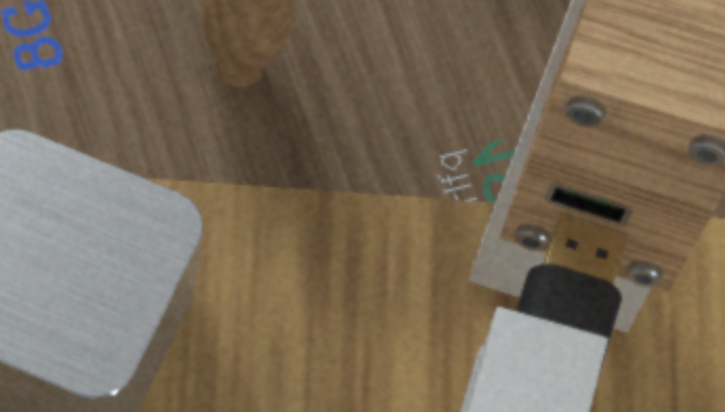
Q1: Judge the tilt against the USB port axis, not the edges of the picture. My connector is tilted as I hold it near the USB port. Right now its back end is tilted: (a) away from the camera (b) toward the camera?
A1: b
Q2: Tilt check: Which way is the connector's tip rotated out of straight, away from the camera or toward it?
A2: The tip is rotated 4° away from the camera.
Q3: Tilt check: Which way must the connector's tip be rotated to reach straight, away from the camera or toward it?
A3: The tip must be rotated 4° toward the camera.
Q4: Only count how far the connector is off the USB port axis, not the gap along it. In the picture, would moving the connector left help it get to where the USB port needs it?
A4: Yes
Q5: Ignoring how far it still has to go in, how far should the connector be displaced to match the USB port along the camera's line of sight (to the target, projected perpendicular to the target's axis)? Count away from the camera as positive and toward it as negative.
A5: -2 mm
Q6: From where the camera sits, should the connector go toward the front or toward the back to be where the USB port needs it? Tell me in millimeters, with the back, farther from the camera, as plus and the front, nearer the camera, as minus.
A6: -2 mm
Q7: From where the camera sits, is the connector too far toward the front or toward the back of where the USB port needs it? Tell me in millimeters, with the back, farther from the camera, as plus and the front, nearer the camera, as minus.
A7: +2 mm
